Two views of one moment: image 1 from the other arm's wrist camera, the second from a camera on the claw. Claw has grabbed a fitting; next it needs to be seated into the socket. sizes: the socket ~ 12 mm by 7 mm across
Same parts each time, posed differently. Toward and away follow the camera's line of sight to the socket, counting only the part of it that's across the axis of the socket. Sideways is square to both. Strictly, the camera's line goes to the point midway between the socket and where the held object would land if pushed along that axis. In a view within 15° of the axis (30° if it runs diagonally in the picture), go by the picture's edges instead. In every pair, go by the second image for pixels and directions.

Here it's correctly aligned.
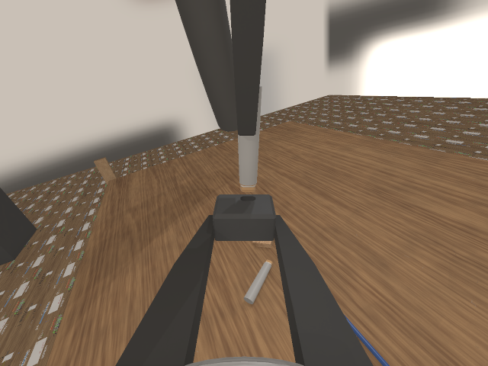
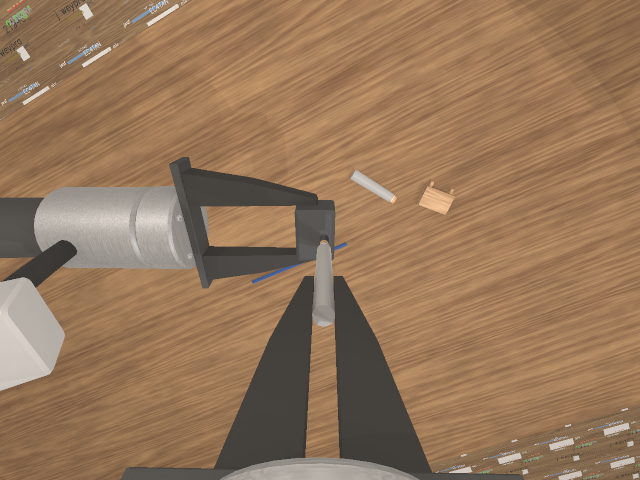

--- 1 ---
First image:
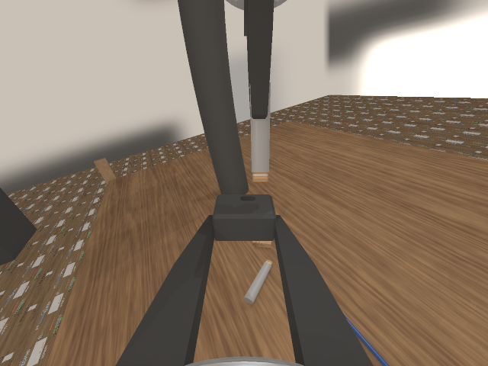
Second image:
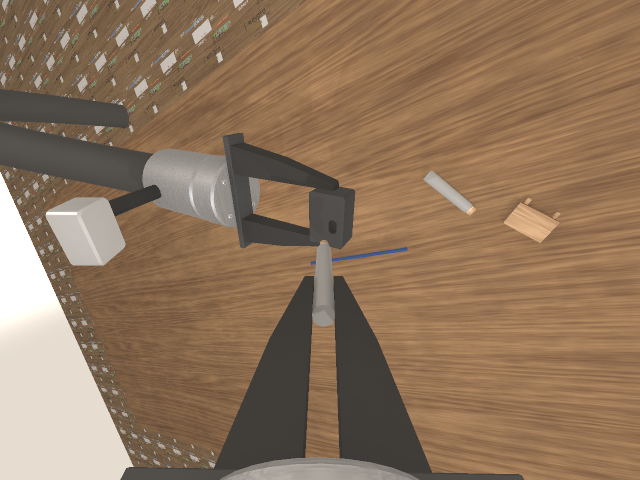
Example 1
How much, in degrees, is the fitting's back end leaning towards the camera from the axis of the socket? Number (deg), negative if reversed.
18
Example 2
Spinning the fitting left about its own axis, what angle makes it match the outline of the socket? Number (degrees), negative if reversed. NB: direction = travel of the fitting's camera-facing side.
0
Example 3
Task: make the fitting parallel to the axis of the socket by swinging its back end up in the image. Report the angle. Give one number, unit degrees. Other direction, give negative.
21
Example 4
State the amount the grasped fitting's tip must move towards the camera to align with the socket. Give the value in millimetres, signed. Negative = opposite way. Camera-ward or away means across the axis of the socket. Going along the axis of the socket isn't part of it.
7
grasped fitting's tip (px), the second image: (324, 246)
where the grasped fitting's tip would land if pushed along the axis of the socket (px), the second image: (332, 237)

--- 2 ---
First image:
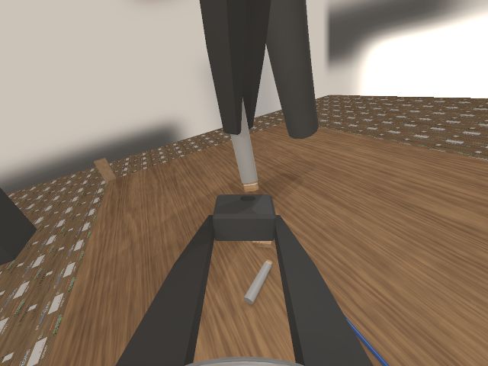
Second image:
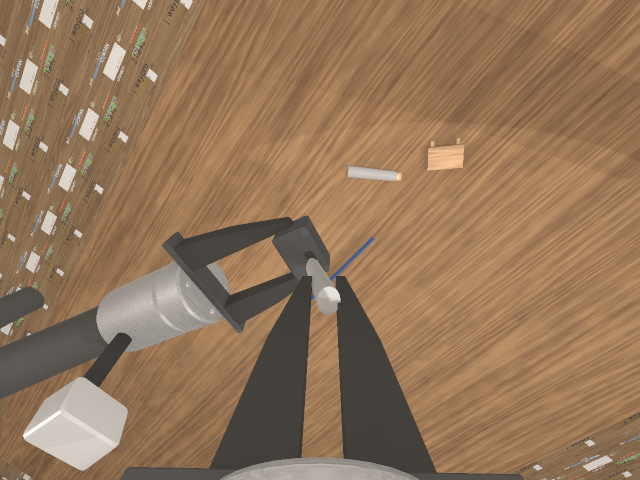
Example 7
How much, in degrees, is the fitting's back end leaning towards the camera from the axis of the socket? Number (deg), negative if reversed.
21
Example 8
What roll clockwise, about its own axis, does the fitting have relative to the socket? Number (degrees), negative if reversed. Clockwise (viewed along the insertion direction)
26
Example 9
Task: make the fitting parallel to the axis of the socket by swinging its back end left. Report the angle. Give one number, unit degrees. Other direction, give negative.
9
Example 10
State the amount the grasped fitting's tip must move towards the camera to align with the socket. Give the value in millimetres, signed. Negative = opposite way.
2
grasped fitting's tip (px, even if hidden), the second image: (311, 264)
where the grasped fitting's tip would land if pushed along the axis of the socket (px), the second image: (312, 259)

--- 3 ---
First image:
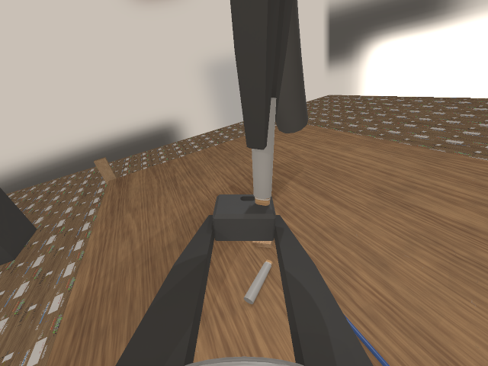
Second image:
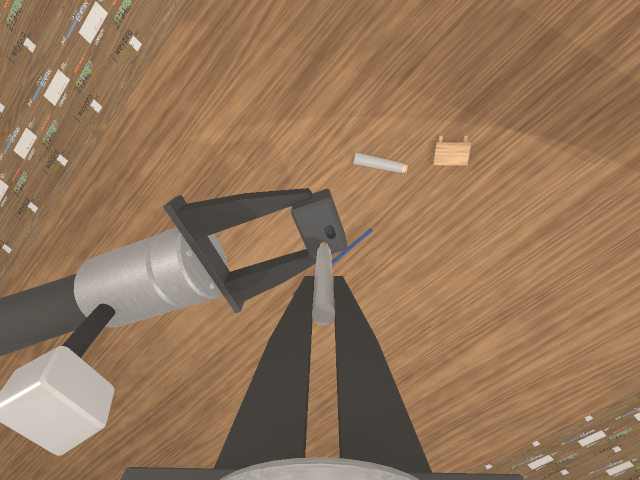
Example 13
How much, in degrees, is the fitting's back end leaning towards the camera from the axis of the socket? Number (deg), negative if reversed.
2
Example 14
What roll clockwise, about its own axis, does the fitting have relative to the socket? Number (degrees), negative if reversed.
20
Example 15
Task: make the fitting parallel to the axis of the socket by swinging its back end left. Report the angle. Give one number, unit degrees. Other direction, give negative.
-1
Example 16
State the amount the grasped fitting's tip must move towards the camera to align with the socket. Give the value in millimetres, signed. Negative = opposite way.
13
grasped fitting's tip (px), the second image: (324, 248)
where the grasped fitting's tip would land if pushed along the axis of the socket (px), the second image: (324, 247)

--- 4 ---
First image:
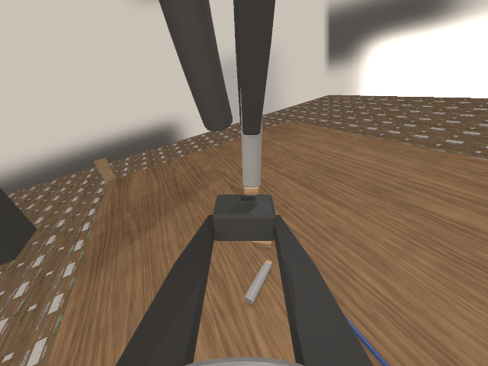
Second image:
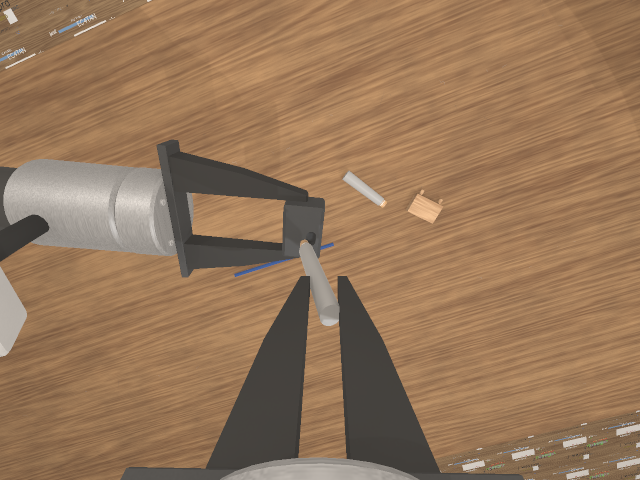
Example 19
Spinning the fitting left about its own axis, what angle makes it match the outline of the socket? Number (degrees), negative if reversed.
-5
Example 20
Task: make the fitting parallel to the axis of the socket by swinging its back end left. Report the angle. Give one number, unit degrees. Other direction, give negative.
15
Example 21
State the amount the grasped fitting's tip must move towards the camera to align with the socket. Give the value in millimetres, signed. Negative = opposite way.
3
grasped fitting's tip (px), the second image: (304, 245)
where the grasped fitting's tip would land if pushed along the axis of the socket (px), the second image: (304, 241)

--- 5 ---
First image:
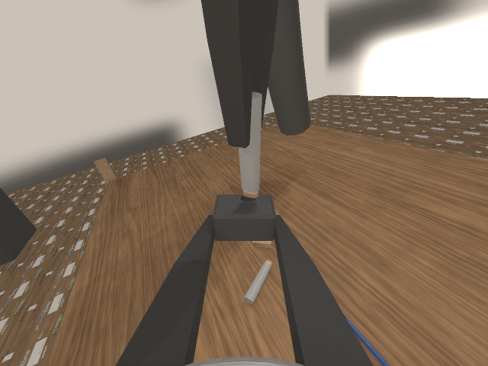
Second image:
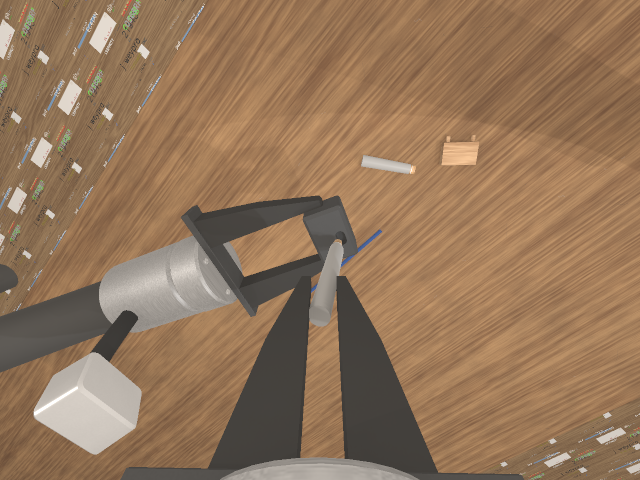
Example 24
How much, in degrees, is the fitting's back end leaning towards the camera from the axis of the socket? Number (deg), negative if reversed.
0
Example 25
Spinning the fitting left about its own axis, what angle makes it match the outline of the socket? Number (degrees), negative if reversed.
22
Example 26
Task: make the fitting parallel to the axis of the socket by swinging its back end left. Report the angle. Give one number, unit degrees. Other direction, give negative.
-10
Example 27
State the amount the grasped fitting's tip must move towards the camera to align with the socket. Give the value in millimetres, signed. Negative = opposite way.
3
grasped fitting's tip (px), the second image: (337, 245)
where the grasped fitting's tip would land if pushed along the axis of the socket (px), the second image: (337, 241)
